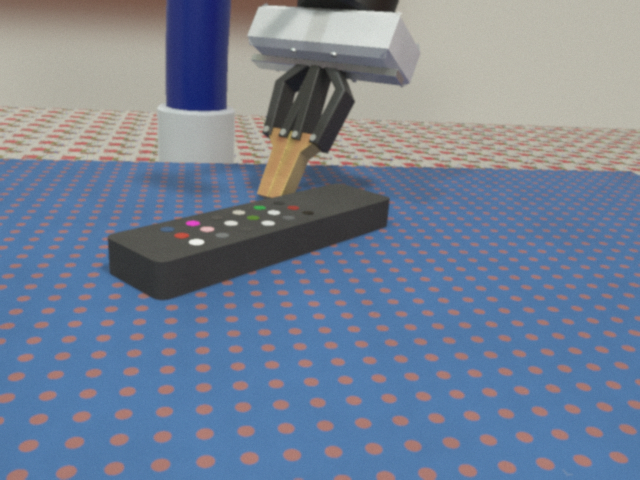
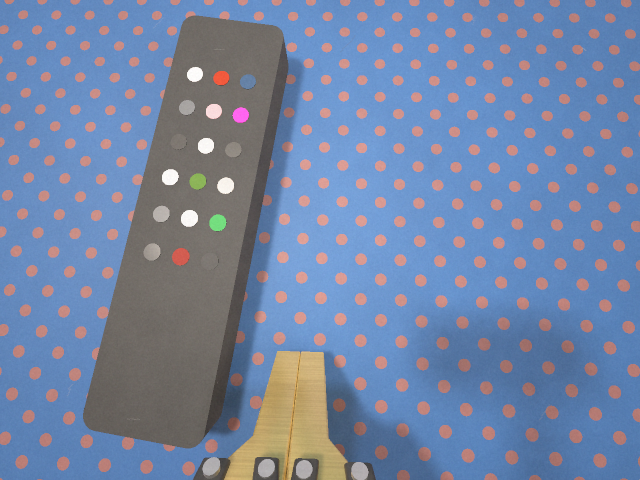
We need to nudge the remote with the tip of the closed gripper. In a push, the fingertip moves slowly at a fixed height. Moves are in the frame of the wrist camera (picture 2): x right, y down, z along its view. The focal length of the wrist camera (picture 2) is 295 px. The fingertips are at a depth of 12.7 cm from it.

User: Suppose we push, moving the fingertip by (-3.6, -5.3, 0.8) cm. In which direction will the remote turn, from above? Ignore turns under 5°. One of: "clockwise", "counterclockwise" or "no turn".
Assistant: clockwise
